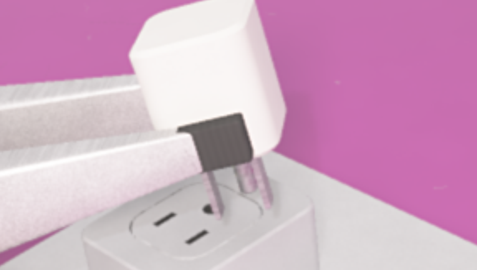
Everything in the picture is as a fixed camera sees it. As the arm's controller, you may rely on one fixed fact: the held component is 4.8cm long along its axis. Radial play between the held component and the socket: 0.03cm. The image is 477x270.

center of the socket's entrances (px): (195, 219)
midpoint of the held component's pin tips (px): (247, 200)
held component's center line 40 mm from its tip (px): (201, 53)
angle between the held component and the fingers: 90°
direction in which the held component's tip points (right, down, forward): [0.31, 0.85, 0.42]
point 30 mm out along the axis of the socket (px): (179, 119)
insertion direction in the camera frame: [0.16, 0.80, 0.59]
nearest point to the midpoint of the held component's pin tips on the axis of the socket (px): (191, 195)
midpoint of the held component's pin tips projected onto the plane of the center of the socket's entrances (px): (250, 224)
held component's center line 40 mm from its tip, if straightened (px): (228, 59)
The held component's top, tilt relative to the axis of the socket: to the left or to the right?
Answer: left
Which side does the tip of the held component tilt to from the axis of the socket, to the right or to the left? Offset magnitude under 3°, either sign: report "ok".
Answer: right
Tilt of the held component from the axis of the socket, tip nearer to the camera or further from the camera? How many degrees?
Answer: nearer, 10°
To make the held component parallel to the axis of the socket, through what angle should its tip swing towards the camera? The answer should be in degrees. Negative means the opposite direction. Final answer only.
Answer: -10
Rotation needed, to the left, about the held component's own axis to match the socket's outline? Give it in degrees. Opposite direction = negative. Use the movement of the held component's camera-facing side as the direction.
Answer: 43
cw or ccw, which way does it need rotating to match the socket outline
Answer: cw
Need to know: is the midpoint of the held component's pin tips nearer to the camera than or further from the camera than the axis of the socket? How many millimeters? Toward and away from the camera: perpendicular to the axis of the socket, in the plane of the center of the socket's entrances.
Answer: nearer, 6 mm
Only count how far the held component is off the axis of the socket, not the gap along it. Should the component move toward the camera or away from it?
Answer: away
